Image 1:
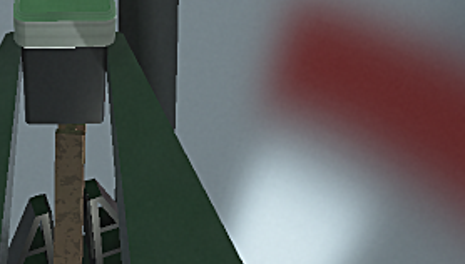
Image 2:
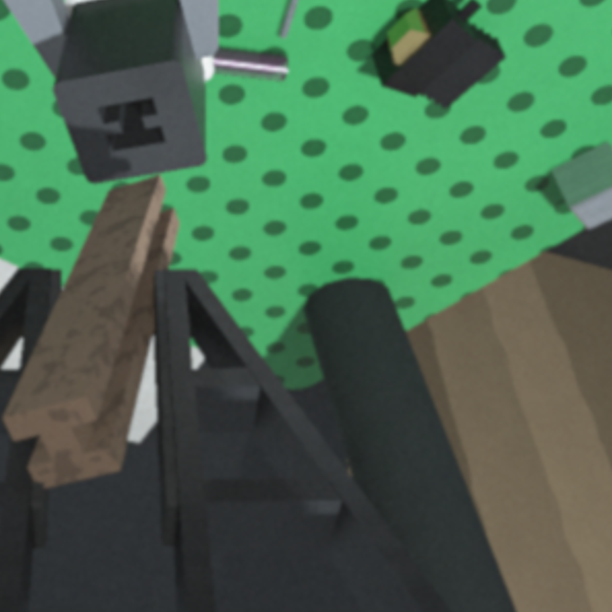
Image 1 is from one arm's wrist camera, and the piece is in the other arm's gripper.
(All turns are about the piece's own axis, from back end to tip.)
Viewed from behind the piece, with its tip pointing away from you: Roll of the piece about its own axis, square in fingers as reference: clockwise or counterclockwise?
counterclockwise
